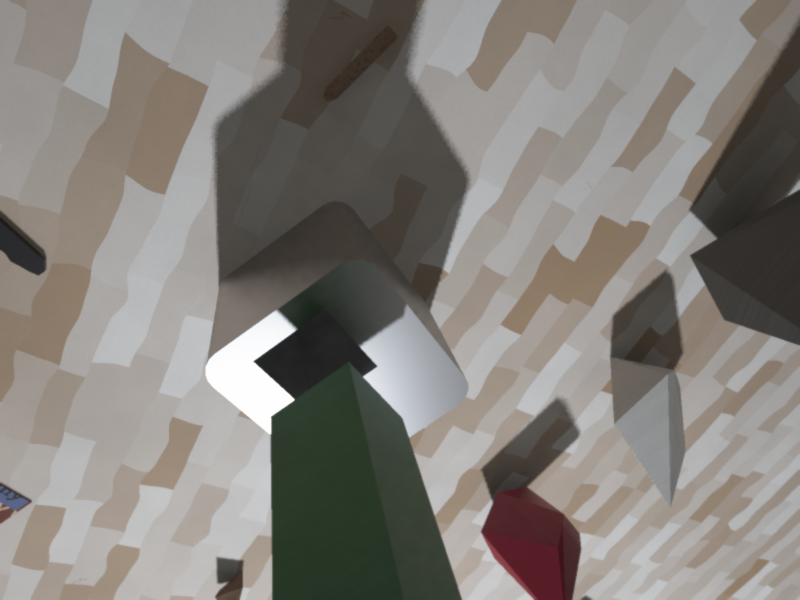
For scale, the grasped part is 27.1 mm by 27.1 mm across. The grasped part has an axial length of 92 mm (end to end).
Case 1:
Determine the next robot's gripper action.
Move the grasped part 3.8 mm left and 5.3 mm to the near side. Then guide it straight in.
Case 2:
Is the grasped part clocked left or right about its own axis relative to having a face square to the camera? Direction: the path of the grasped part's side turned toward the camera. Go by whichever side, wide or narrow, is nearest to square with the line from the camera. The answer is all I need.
left
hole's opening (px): (317, 364)
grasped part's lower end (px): (338, 417)
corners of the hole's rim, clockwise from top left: (252, 361), (325, 309), (377, 366), (309, 413)
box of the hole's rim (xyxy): [252, 309, 377, 413]
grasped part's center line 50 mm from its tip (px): (366, 574)
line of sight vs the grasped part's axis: 41°
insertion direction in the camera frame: [-0.21, -0.47, 0.86]
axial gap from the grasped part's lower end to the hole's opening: 20.5 mm
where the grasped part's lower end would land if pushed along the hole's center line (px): (331, 375)
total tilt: 0°
